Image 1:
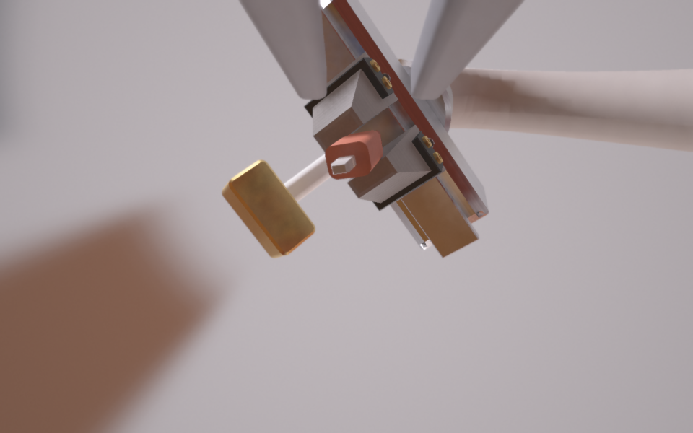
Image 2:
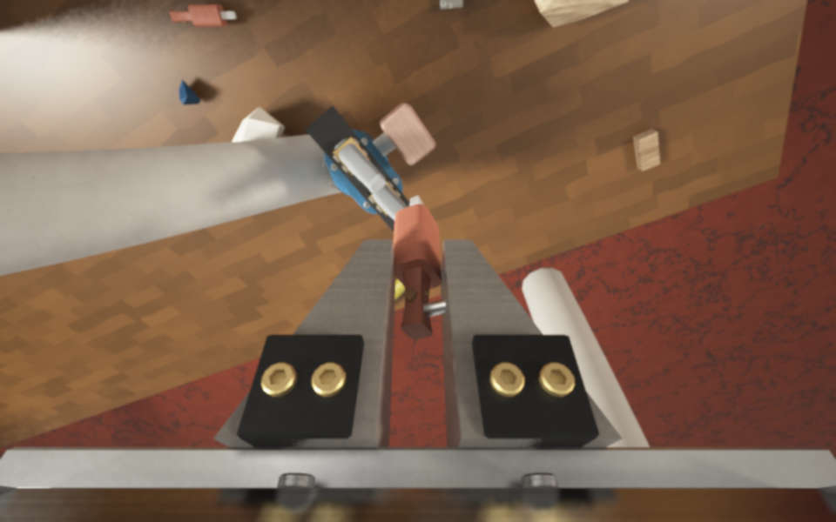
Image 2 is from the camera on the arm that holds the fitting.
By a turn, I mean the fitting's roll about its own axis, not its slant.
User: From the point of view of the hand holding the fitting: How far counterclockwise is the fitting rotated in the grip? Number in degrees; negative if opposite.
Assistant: 26
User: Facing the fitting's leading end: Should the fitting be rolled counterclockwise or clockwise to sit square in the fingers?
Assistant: counterclockwise
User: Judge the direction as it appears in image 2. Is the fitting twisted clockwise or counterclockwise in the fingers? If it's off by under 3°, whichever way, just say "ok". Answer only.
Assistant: counterclockwise
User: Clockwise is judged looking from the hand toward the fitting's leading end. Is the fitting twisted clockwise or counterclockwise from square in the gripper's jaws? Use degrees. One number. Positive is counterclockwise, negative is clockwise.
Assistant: 26
